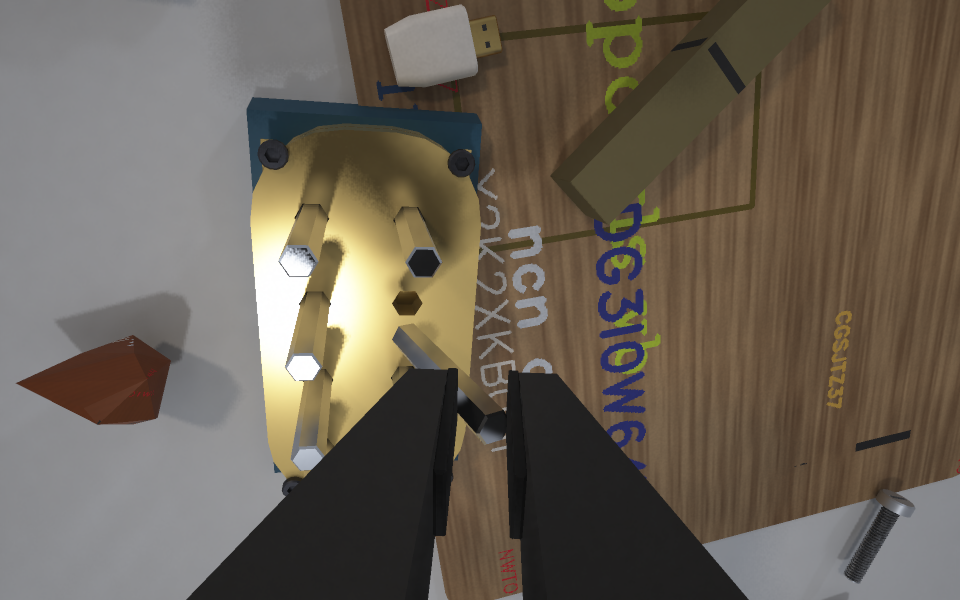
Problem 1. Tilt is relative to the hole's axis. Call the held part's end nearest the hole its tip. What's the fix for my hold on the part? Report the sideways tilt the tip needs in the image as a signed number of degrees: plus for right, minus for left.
17°

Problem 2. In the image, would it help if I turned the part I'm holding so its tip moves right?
Yes

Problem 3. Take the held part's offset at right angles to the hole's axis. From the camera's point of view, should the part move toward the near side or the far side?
Toward the near side.

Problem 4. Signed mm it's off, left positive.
2 mm
